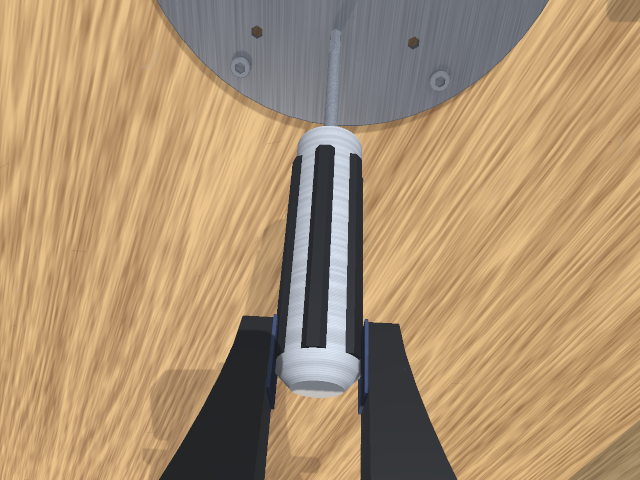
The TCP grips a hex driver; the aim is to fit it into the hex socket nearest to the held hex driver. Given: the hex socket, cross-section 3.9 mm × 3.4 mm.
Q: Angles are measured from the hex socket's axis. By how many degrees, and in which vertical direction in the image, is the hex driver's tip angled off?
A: 23° up
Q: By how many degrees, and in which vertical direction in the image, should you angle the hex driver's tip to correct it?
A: 23° down
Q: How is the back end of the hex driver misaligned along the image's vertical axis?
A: Tilted down
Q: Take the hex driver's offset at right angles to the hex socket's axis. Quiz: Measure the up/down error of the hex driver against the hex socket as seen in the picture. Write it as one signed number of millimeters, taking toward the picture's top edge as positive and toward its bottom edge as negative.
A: +1 mm
